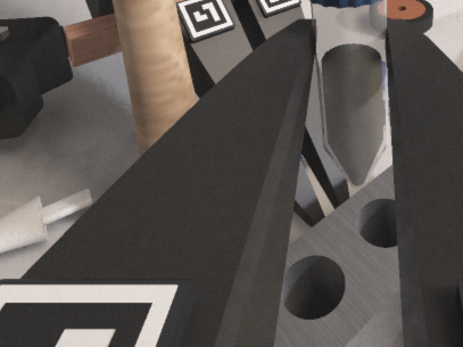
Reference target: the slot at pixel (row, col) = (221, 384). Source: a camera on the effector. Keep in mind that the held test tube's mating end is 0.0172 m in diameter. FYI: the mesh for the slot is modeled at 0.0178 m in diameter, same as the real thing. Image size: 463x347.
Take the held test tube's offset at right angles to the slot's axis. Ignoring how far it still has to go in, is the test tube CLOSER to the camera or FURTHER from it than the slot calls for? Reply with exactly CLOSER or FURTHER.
CLOSER
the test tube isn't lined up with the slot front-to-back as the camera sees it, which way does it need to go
back, away from the camera
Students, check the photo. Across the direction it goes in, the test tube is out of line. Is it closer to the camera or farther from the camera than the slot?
Closer
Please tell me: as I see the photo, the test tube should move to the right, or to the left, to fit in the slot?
To the right
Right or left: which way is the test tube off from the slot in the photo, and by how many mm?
Left, 7.8 mm
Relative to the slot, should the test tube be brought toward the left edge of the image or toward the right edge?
It should be brought toward the right edge.
